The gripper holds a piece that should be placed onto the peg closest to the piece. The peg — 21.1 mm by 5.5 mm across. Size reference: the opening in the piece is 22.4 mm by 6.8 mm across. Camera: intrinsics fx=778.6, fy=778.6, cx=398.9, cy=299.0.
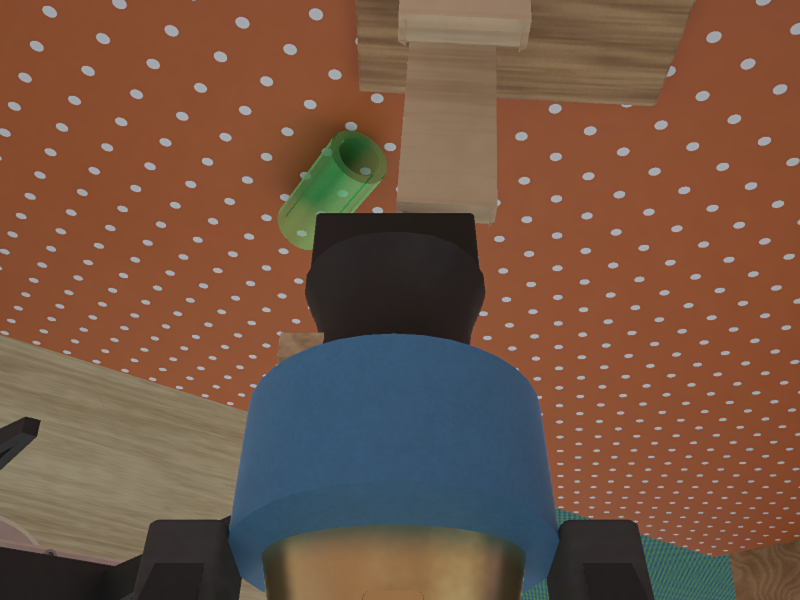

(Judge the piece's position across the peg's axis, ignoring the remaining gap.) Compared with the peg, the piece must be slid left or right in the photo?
Right
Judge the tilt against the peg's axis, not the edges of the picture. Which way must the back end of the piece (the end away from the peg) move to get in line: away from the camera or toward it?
Away from the camera
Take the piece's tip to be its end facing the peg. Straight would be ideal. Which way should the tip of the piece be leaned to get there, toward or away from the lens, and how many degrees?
Toward the lens, 11°
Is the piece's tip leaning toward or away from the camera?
It's leaning away from the camera.
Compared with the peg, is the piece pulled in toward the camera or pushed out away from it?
Pulled in
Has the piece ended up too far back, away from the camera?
No
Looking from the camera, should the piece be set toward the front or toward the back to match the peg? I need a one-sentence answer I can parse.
It should be set toward the back.
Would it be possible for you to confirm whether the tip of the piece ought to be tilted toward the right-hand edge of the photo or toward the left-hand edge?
It ought to be tilted toward the right-hand edge.
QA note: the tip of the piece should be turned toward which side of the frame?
Right
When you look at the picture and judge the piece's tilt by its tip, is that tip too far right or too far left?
The tip is too far left.
